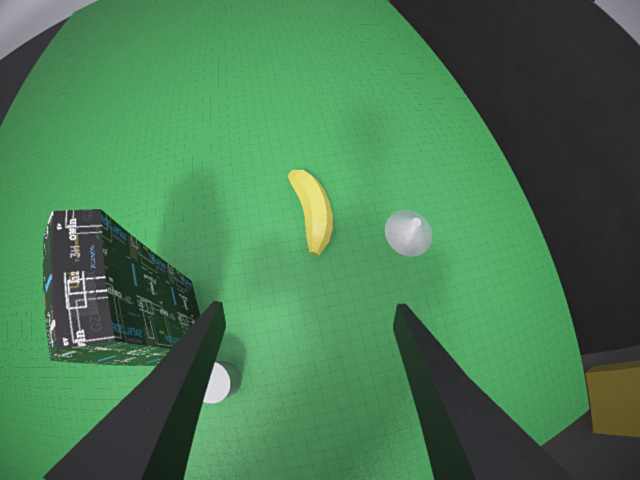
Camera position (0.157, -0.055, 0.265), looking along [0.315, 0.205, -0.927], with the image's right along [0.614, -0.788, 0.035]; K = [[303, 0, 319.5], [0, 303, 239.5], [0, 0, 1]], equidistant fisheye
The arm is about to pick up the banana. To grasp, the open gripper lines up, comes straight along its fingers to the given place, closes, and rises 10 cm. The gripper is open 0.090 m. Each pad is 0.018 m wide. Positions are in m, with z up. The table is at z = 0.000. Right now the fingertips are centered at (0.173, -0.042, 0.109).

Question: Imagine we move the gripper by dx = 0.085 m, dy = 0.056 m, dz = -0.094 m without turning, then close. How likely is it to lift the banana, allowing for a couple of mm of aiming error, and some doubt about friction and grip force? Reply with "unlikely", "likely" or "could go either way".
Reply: could go either way

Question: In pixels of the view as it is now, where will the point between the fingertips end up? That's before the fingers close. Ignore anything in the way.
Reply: (318, 218)
